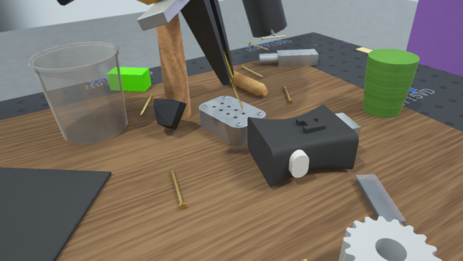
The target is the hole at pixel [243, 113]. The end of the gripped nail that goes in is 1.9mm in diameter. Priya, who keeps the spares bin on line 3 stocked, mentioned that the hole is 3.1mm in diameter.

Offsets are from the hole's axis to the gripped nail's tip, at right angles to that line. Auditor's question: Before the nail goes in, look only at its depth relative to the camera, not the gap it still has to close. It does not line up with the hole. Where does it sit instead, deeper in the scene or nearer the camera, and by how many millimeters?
Deeper in the scene, 5.0 mm

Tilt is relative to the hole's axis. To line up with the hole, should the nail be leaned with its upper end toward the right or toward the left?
Its upper end should be leaned toward the right.

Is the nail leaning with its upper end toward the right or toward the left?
Its upper end is leaning toward the left.

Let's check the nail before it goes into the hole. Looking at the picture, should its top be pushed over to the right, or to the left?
Right
